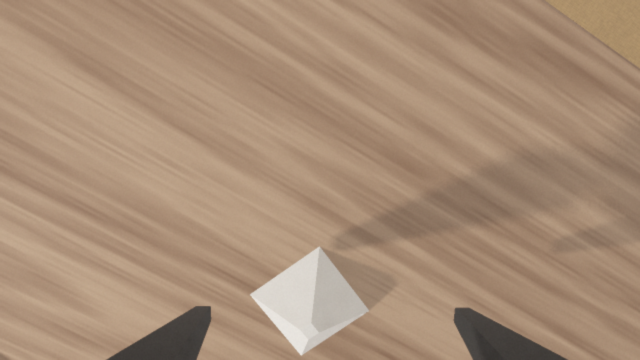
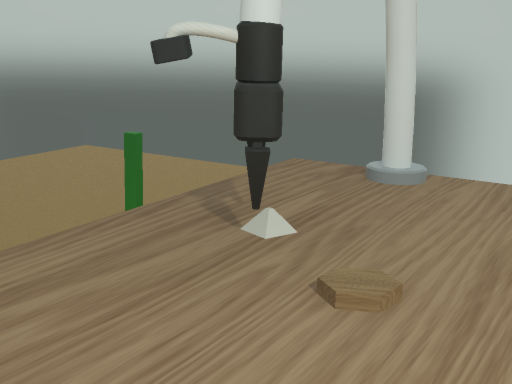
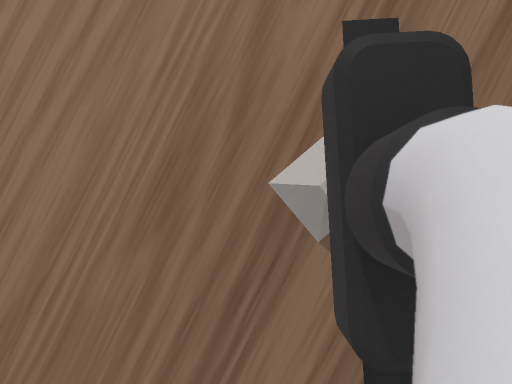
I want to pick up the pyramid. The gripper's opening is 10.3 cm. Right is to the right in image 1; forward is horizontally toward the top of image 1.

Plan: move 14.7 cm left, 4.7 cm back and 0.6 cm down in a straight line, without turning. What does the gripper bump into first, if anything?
Nothing
